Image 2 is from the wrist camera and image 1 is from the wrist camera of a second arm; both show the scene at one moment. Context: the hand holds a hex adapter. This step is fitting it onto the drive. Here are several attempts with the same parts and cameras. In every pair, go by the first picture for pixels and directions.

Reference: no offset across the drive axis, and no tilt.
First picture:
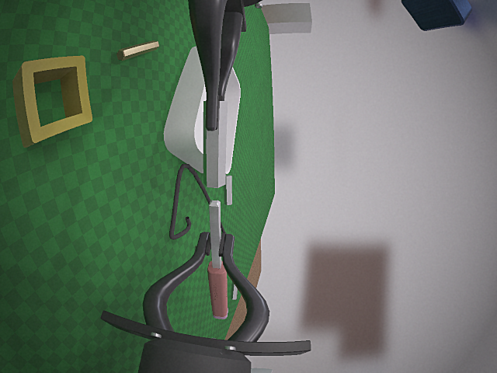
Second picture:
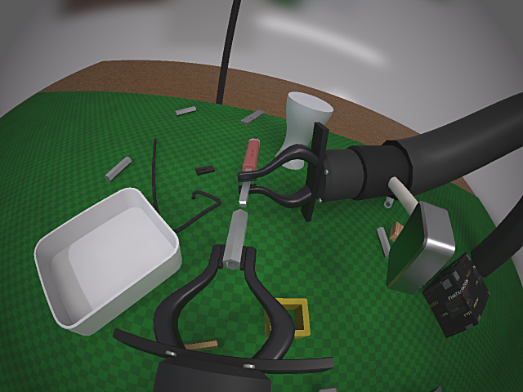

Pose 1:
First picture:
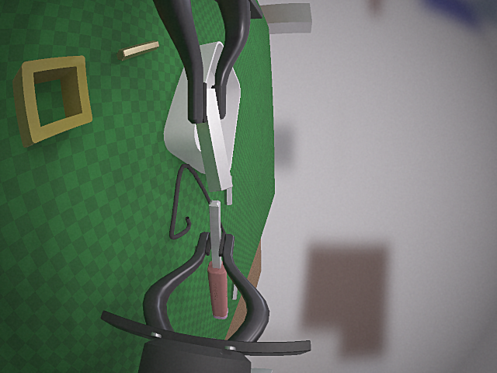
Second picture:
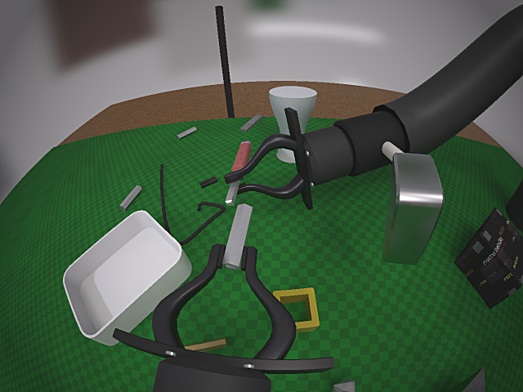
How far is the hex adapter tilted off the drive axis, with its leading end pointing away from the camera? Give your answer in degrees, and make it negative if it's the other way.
-12

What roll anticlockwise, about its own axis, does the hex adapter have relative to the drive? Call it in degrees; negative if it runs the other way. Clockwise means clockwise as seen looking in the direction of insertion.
-15

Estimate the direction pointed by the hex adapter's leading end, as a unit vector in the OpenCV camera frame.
[0.17, 0.96, 0.22]

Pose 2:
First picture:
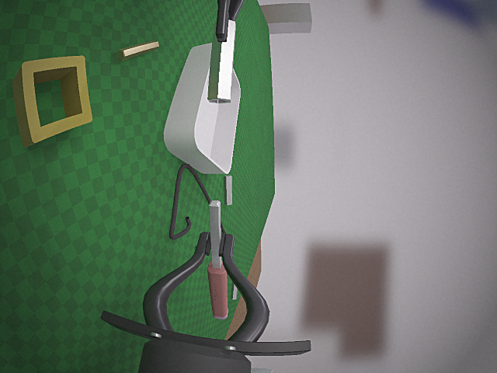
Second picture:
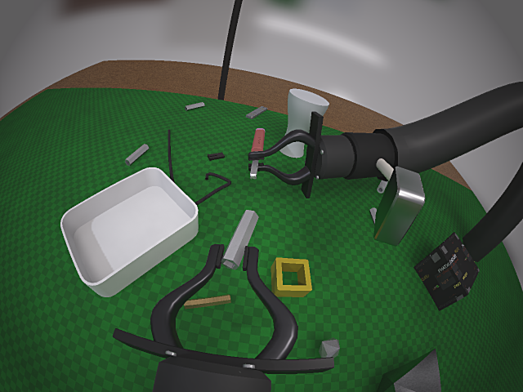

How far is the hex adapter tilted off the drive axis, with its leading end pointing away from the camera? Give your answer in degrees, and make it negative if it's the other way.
-12

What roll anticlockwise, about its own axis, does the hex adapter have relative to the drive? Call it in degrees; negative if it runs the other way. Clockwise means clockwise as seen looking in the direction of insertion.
-27

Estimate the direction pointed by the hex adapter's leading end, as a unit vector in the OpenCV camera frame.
[-0.04, 0.98, 0.19]
